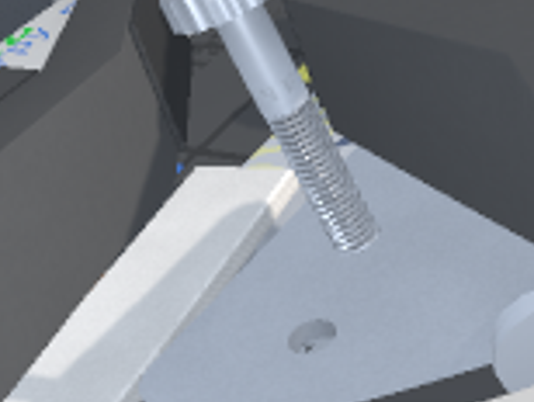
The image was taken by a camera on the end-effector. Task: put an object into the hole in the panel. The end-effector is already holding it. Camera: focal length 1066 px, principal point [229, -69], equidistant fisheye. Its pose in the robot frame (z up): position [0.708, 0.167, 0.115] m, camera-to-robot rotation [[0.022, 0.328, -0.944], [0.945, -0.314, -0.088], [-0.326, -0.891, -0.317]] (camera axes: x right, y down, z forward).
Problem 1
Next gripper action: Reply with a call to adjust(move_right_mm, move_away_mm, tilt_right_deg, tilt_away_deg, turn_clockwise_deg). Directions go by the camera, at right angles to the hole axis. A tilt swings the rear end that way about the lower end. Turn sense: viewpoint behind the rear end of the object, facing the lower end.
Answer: adjust(-9.6, 2.4, 7, -7, 0)

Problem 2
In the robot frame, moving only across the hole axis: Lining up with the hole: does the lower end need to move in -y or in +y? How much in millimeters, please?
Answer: 10 mm -y

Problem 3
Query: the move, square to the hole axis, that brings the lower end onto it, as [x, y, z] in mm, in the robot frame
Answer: [-1.2, -9.8, 0.0]

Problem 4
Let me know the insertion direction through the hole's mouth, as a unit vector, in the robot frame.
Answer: [0.00, 0.00, -1.00]
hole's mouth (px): [311, 336]
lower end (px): [357, 240]
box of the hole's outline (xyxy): [287, 319, 336, 354]
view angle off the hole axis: 50 degrees
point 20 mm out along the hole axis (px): [263, 219]
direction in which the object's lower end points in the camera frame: [0.45, 0.87, 0.20]
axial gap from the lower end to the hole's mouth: 14 mm
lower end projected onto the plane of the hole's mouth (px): [386, 321]
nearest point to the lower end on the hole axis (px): [279, 257]
